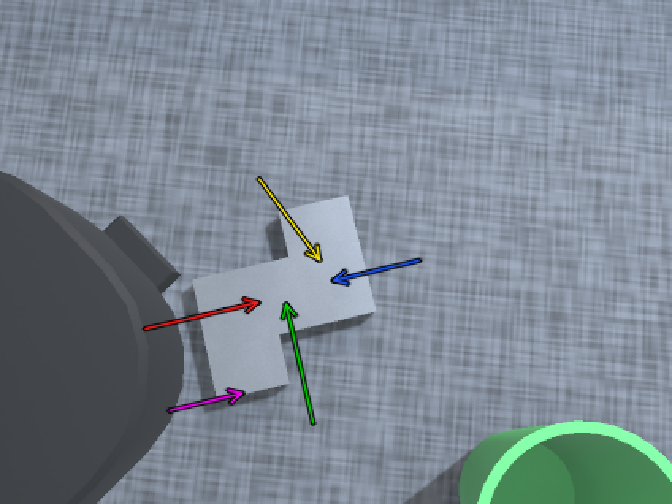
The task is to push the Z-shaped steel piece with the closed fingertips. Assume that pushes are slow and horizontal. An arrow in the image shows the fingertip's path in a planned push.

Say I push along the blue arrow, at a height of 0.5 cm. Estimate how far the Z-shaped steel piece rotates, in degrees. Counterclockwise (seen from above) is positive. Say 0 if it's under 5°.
0
